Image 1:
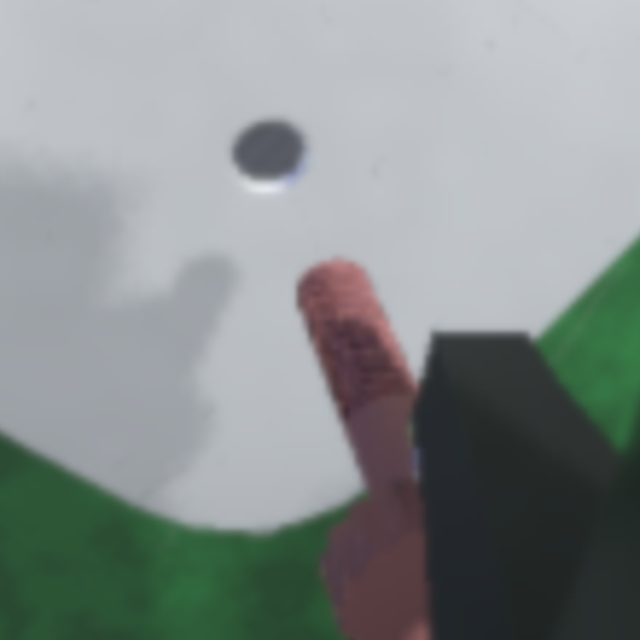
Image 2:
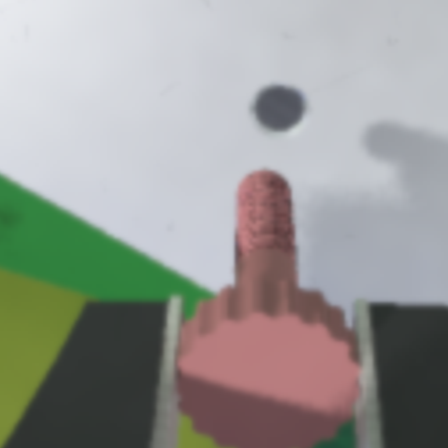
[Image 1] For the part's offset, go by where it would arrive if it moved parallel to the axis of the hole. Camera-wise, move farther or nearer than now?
Farther

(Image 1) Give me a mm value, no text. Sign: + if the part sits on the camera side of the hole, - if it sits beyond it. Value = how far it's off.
1

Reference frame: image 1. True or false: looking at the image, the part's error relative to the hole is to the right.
True

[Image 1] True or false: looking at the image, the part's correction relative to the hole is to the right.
False

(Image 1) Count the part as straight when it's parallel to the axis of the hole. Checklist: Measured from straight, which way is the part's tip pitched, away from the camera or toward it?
The tip is pitched 2° toward the camera.
